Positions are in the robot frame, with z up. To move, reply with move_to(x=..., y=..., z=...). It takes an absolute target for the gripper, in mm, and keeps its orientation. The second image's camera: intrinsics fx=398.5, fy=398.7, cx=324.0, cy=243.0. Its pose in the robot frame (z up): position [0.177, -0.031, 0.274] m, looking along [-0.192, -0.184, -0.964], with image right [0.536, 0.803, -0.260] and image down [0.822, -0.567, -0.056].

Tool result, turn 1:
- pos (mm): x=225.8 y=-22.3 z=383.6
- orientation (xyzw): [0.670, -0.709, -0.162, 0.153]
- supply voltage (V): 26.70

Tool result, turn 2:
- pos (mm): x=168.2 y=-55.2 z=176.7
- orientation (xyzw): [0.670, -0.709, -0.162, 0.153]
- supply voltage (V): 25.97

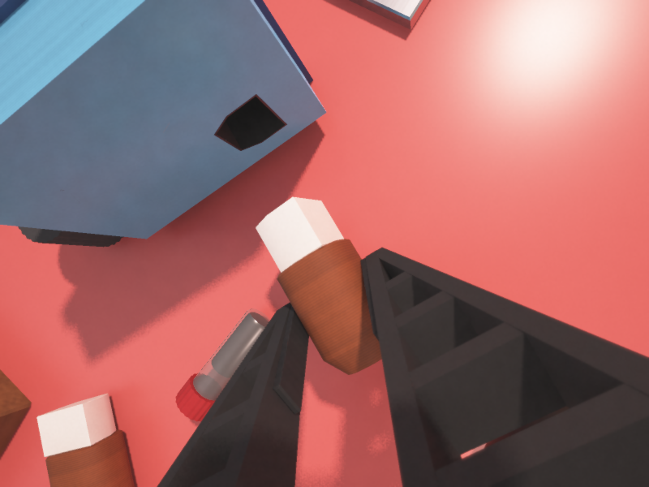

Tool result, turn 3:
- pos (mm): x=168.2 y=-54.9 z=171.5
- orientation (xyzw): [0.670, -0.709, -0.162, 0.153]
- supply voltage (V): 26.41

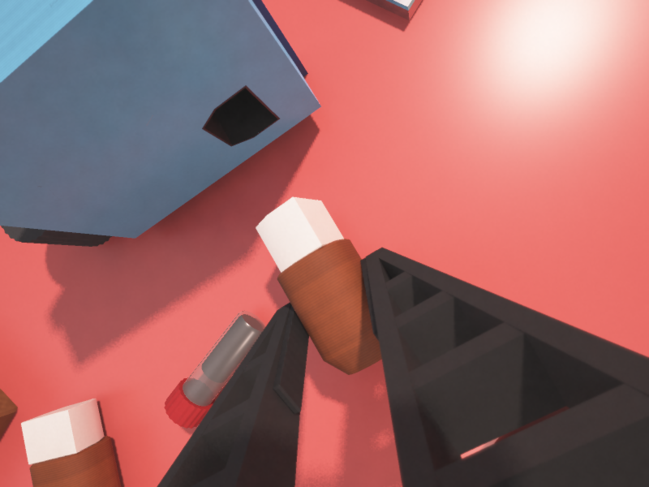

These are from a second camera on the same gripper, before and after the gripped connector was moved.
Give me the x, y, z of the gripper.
x=168.2 y=-54.9 z=171.5
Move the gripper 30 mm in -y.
move_to(x=168.2, y=-84.9, z=171.5)
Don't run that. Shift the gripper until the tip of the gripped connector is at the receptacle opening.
move_to(x=142.5, y=-50.9, z=177.3)
